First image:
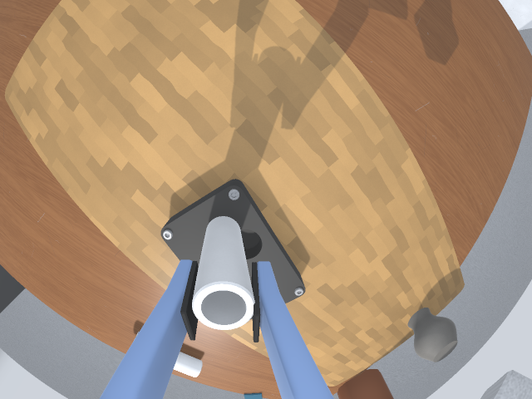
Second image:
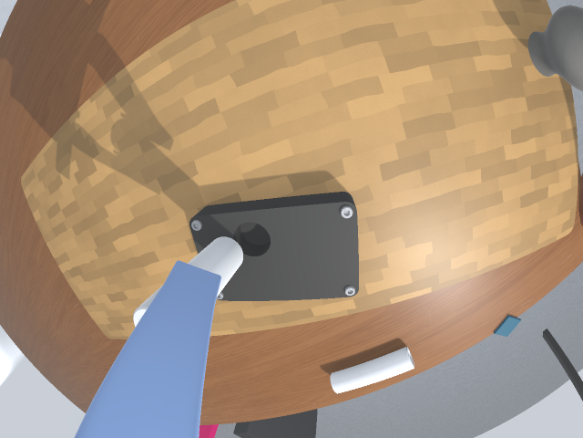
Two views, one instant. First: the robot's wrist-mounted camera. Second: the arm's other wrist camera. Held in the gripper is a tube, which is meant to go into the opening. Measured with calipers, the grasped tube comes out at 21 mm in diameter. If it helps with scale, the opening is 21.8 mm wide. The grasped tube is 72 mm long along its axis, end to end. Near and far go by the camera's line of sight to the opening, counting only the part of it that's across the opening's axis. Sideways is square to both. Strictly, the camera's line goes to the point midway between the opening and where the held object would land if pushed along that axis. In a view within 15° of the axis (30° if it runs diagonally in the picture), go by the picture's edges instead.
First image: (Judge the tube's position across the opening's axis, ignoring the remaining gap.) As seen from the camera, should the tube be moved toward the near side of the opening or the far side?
far
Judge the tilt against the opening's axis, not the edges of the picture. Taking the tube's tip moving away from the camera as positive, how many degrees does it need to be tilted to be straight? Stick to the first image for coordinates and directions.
-5.0°
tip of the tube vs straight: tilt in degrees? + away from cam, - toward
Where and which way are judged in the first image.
+5.0°
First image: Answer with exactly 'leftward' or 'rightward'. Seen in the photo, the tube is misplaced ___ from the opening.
leftward
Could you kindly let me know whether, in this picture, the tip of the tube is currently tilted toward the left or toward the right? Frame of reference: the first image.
The tip is tilted toward the left.
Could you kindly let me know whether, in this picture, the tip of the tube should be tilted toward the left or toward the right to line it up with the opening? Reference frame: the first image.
The tip should be tilted toward the right.
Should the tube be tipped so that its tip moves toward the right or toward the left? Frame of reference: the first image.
Its tip should move toward the right.
